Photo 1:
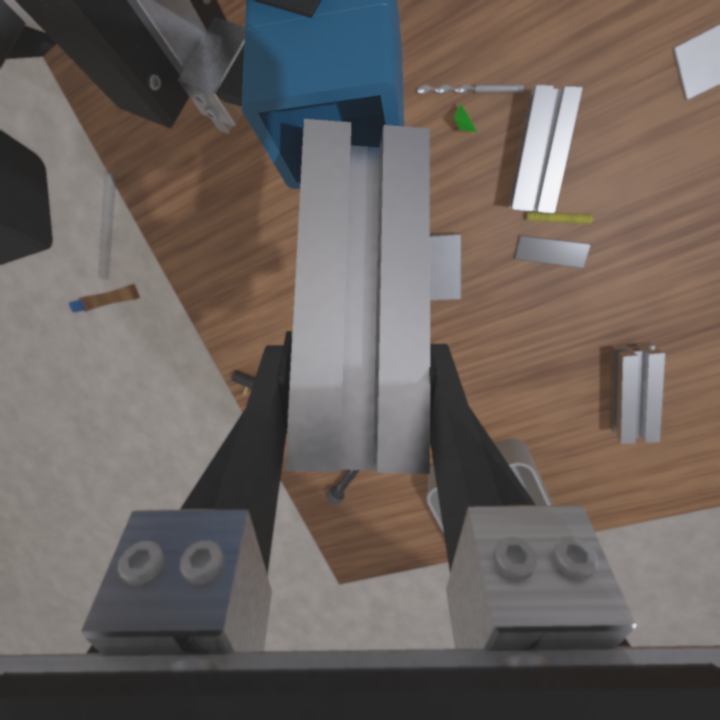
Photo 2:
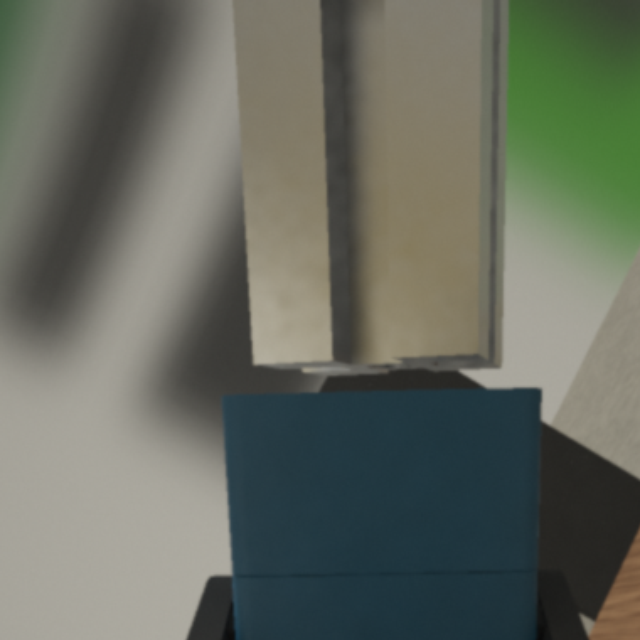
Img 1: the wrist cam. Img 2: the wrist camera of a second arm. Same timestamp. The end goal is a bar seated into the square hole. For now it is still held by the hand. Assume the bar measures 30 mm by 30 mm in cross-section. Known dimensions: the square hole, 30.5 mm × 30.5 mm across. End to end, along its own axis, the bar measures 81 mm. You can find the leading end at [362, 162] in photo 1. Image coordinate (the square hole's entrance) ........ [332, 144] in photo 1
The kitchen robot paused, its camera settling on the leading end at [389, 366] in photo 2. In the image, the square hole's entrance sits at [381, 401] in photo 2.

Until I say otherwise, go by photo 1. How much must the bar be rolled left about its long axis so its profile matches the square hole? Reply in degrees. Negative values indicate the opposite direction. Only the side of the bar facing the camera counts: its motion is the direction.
15

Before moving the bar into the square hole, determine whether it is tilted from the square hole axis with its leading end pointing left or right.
right

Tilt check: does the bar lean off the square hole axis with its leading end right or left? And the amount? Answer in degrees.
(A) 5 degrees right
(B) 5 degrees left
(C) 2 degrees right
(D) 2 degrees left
C

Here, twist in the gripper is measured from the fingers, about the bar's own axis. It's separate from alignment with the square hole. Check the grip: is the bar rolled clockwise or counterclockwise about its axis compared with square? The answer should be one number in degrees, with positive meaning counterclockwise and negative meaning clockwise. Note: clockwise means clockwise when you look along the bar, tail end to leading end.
-4
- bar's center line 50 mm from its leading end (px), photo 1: [357, 342]
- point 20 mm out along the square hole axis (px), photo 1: [332, 212]
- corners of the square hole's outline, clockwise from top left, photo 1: [257, 112], [380, 94], [393, 171], [296, 182]
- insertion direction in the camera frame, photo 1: [-0.01, -0.98, 0.18]
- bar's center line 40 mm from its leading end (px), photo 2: [384, 54]
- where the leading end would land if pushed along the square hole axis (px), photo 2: [389, 404]
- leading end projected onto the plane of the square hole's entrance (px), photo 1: [362, 144]

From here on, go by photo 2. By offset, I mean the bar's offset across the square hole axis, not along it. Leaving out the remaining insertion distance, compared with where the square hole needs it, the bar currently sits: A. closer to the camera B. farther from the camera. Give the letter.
B

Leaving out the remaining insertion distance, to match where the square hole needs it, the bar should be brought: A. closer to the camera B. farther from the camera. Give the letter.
A
